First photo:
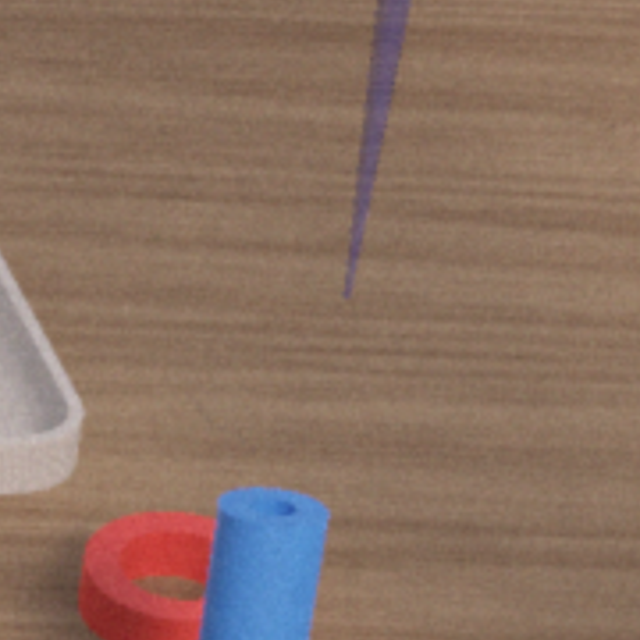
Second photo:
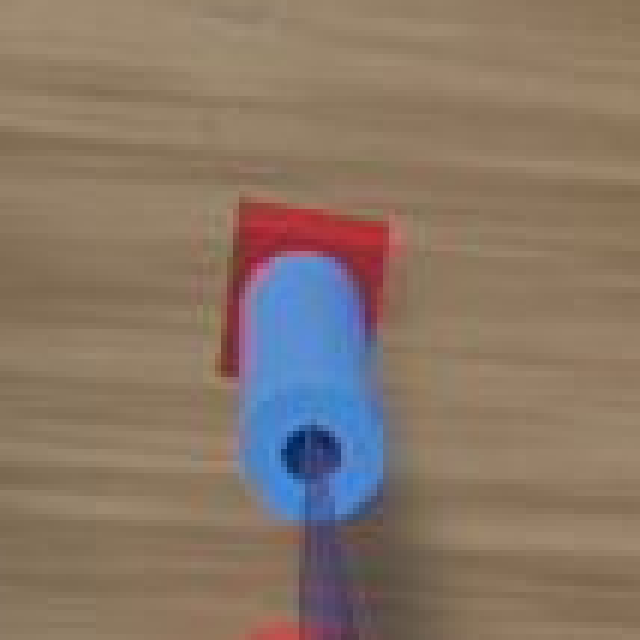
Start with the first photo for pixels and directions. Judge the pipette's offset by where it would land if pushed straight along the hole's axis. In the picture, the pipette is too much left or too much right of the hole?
Too much right
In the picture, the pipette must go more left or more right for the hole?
More left
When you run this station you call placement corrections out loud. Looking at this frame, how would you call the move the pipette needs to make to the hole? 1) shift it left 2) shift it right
1
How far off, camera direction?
17.7 mm too close to the camera.
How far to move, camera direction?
17.7 mm away from the camera.
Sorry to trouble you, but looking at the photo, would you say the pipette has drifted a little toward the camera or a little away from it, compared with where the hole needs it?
toward
